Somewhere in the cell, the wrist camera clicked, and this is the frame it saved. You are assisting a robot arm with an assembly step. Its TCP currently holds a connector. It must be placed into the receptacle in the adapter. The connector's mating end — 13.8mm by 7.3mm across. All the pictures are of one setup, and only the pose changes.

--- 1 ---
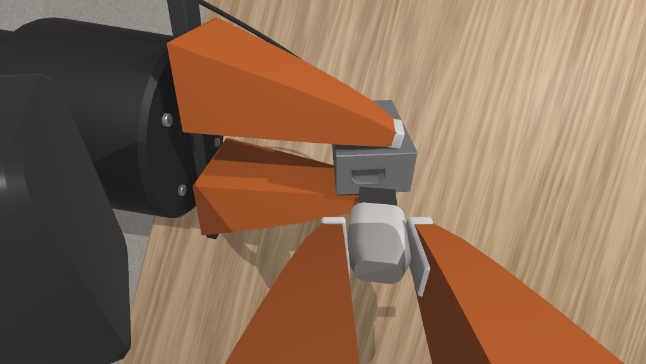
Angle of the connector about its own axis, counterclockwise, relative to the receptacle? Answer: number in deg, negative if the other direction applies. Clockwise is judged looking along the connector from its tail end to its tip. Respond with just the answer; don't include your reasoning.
-2

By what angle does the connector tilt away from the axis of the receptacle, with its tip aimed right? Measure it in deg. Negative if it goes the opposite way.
6

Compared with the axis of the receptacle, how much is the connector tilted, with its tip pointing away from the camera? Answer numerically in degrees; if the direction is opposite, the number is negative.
11

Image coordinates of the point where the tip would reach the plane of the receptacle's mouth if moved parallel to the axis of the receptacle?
x=371, y=177

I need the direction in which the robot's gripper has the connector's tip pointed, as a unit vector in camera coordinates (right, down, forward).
[0.14, -0.47, 0.87]

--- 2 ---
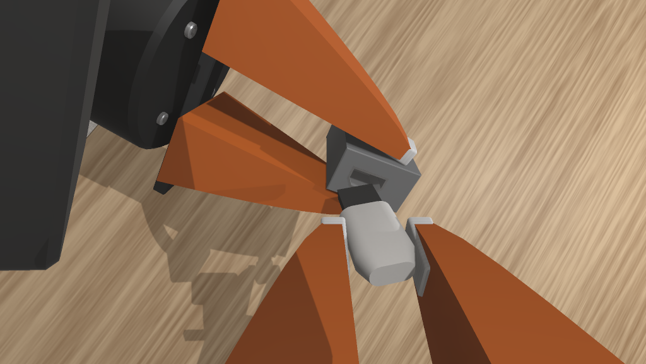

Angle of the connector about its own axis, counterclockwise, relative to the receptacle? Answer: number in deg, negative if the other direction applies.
28

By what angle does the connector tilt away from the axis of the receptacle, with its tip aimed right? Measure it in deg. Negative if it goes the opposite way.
-10

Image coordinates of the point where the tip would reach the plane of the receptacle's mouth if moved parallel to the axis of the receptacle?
x=353, y=185

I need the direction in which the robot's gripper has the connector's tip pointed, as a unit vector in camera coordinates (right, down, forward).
[-0.17, -0.51, 0.85]

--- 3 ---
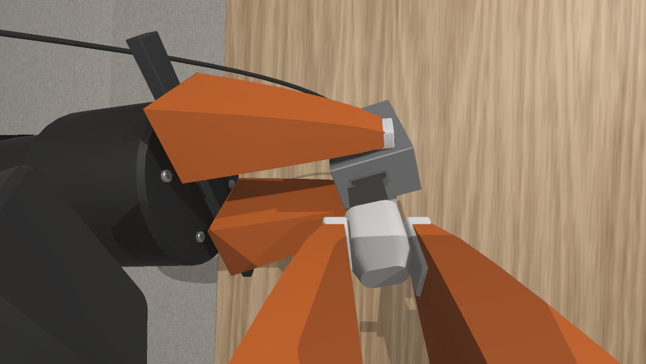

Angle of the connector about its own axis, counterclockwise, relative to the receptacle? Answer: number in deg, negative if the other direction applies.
-3

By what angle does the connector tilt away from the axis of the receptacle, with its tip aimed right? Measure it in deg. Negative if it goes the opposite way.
0

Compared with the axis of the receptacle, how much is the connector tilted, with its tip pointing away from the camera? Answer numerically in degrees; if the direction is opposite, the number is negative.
0

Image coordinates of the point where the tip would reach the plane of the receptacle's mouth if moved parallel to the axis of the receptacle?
x=365, y=184

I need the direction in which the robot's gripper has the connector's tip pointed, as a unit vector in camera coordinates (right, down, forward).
[0.00, -0.56, 0.83]

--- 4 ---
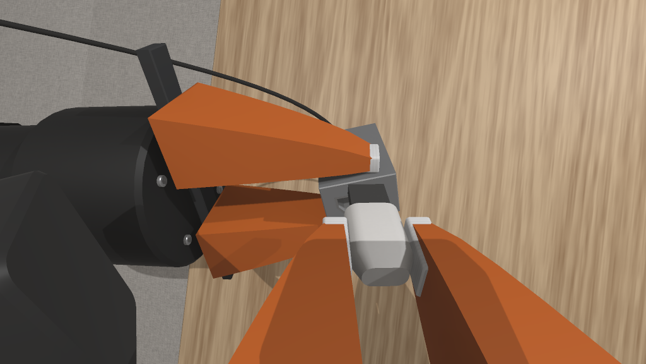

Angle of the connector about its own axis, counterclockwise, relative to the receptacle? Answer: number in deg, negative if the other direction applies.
-13

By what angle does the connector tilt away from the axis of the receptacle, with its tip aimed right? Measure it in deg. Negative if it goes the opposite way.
0

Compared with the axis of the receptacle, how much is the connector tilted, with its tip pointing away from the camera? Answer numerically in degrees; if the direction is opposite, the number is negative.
0

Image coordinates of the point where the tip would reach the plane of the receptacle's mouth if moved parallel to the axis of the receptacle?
x=362, y=178

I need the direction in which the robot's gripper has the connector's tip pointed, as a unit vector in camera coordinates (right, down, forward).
[-0.02, -0.55, 0.83]

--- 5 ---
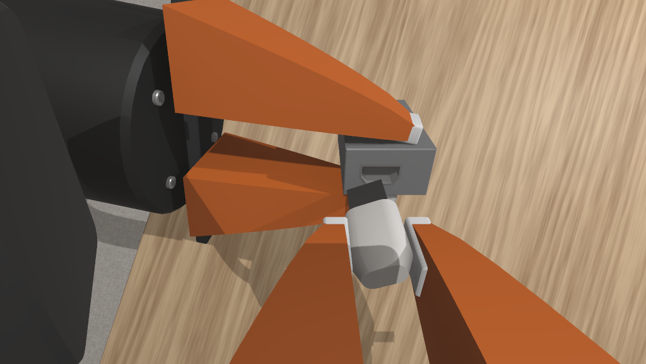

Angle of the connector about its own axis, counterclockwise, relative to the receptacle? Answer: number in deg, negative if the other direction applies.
22

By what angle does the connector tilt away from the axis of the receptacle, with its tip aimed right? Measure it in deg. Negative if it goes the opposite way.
0

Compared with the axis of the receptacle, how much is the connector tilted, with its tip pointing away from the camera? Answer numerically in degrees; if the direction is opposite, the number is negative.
0

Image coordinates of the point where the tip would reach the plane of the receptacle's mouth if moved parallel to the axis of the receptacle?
x=366, y=190

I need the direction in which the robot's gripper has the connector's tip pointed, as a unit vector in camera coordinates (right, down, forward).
[0.00, -0.56, 0.83]

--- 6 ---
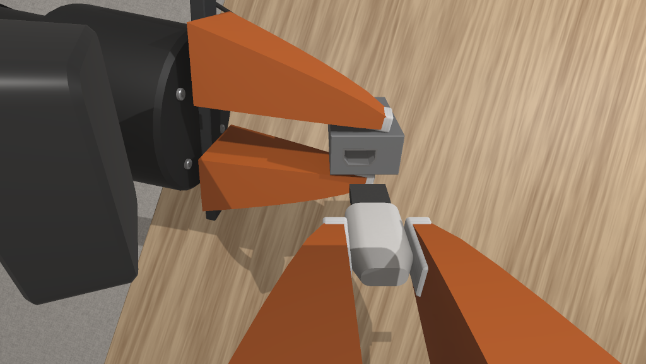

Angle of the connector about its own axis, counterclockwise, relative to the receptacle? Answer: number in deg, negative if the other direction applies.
0

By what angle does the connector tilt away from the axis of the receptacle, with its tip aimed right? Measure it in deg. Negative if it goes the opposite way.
0

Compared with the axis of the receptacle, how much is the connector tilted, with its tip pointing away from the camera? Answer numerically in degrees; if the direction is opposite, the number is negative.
0

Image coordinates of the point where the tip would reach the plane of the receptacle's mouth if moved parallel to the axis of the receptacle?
x=359, y=157

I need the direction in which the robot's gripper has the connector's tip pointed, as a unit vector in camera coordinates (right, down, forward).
[0.00, -0.56, 0.83]
